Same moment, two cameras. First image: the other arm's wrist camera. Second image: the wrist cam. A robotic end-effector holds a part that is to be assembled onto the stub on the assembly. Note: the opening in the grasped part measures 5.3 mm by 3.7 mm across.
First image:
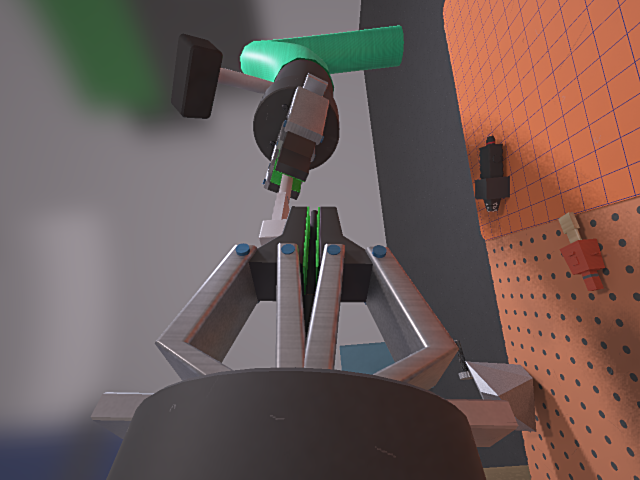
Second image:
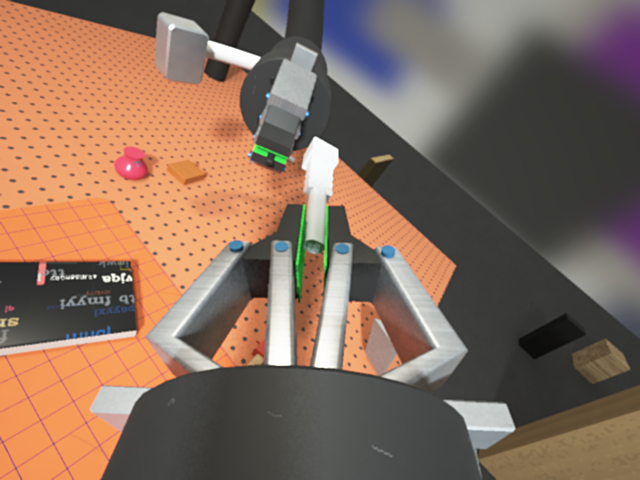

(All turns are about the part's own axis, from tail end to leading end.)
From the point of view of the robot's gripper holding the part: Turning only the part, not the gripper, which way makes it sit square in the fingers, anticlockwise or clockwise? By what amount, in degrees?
Anticlockwise, 29°
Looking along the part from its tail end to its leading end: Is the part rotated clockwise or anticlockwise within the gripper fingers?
Clockwise
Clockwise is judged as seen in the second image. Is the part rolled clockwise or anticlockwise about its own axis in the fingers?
Clockwise
